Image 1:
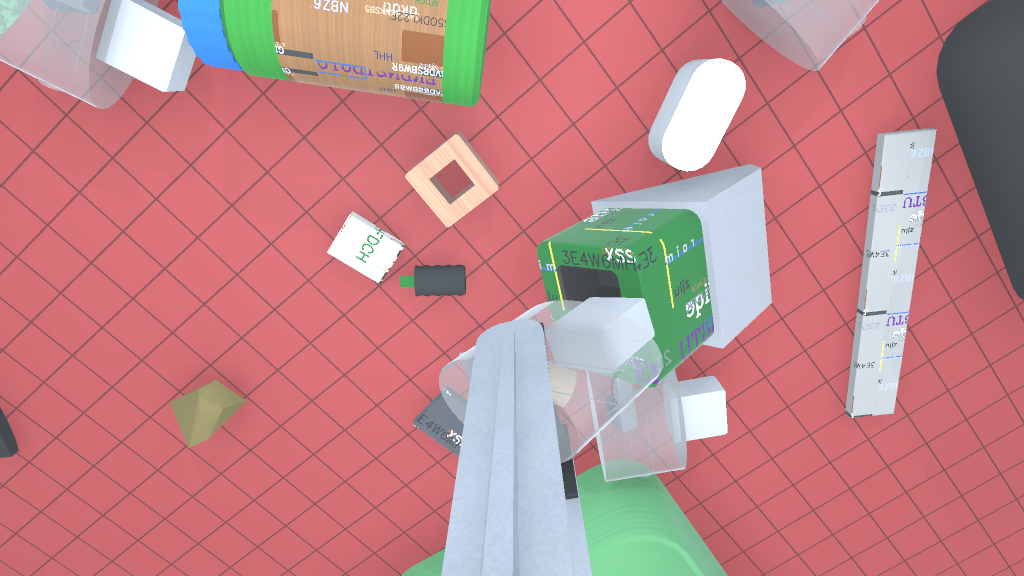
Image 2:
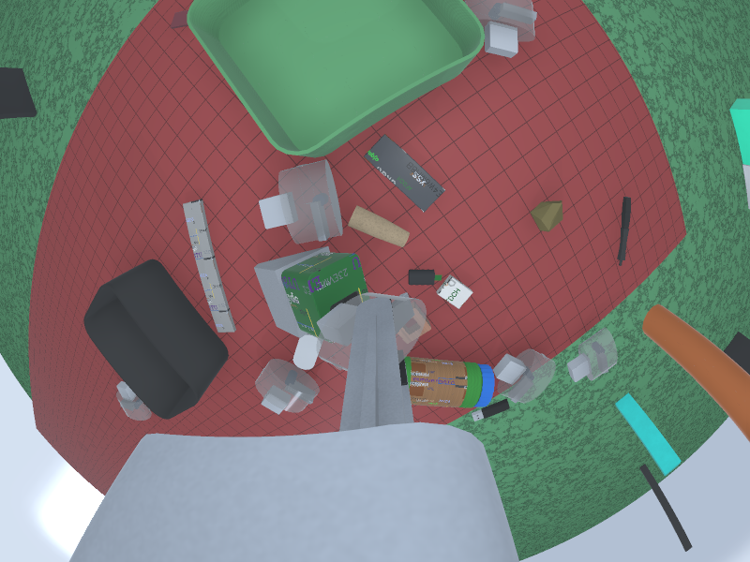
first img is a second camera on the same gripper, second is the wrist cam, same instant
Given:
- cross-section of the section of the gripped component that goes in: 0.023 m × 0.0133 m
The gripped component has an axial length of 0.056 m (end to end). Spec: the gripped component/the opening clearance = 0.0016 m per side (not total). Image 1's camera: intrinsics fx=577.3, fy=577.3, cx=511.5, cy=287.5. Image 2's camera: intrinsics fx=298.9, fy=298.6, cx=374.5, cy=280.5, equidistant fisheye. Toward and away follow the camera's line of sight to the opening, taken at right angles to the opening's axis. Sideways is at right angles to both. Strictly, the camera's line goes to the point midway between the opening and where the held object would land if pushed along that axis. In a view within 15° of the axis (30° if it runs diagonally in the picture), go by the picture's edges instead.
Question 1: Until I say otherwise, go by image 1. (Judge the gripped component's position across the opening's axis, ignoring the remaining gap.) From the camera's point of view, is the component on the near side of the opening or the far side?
The near side.
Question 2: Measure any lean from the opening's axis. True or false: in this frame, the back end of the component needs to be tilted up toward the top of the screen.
True
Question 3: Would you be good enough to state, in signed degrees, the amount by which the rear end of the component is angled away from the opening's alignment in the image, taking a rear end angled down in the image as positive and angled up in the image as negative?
+2°
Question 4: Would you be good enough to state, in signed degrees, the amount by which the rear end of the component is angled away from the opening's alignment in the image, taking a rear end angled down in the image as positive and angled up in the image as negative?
+2°
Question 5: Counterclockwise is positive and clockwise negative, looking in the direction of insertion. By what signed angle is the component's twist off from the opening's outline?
+7°
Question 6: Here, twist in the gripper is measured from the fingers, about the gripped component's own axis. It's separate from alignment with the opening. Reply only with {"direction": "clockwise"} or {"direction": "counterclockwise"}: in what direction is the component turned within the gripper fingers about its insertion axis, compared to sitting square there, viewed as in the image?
{"direction": "counterclockwise"}
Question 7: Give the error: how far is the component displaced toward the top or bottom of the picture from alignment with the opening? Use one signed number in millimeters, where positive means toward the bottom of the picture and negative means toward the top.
+12.9 mm
